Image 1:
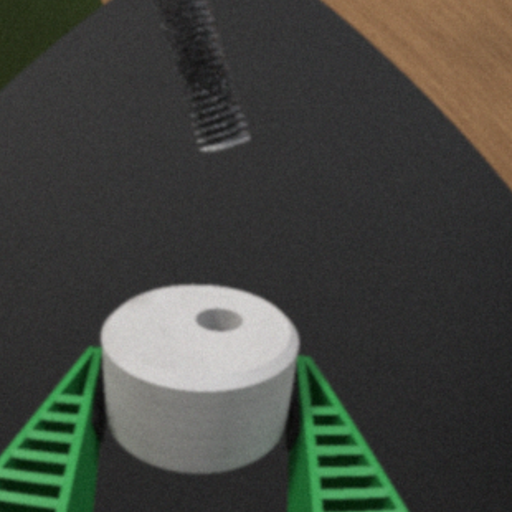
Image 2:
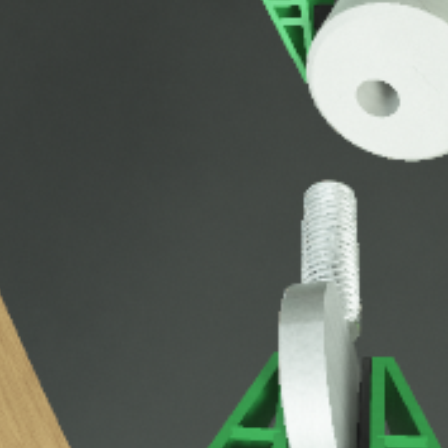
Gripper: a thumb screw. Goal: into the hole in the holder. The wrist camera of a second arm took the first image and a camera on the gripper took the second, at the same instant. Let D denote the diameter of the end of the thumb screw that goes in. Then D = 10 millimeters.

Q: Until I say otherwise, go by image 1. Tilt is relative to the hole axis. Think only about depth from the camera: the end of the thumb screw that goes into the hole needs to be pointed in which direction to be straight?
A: Away from the camera

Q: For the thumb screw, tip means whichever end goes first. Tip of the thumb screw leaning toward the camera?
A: Yes

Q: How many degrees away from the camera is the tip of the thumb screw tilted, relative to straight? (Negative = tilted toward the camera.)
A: -4°

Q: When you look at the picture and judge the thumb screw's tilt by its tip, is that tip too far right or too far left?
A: The tip is too far right.

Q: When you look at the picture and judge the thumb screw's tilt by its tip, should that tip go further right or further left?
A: The tip should go further left.

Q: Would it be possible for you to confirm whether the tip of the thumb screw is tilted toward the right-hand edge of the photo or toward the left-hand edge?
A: It is tilted toward the right-hand edge.

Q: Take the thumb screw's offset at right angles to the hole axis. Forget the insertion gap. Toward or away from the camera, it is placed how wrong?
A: Too much toward the camera

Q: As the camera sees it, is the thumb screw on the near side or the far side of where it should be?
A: the near side
